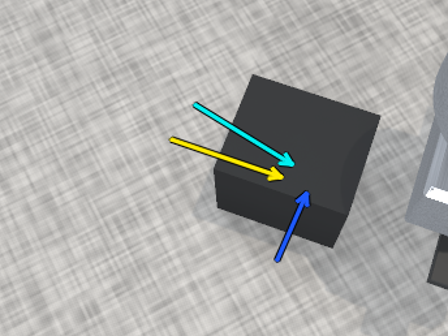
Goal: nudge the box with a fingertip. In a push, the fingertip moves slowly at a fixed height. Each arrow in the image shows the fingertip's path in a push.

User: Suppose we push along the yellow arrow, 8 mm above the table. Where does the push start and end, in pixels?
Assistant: From (171, 139) to (280, 176)

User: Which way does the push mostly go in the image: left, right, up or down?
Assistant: right

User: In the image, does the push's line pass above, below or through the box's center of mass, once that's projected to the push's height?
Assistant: Through it

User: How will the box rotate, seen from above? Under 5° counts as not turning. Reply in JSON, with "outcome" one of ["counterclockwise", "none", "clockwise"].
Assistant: {"outcome": "none"}
